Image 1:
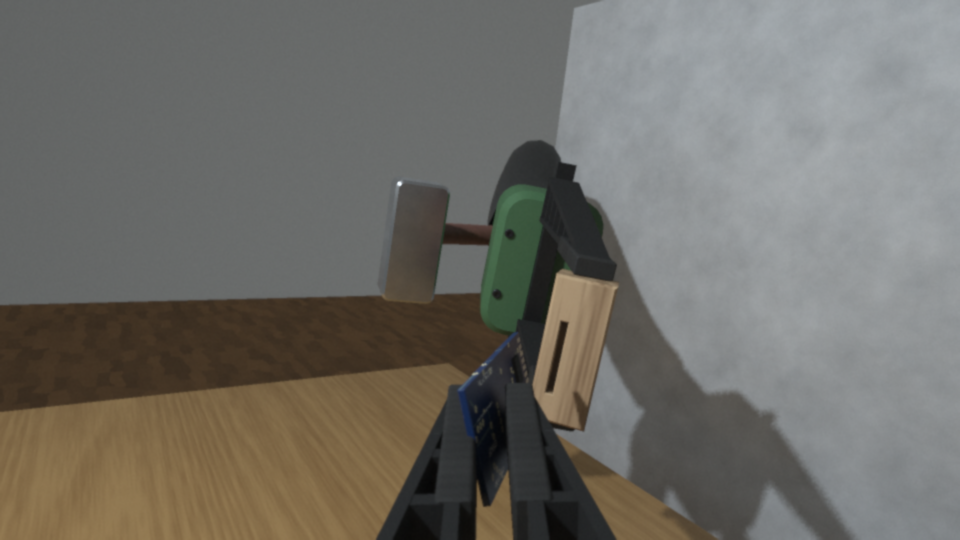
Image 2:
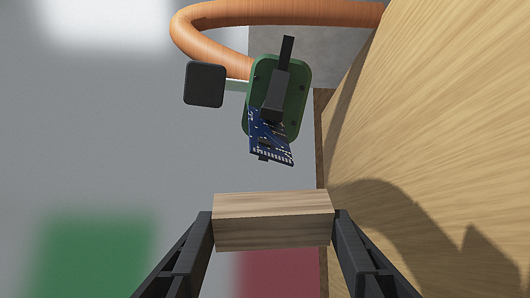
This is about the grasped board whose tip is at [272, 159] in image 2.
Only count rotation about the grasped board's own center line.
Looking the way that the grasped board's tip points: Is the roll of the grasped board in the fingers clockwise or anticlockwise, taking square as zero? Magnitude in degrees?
anticlockwise, 11°

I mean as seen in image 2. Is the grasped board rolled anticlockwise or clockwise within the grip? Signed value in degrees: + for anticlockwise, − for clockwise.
-11

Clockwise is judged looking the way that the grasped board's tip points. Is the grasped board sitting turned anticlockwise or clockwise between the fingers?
anticlockwise
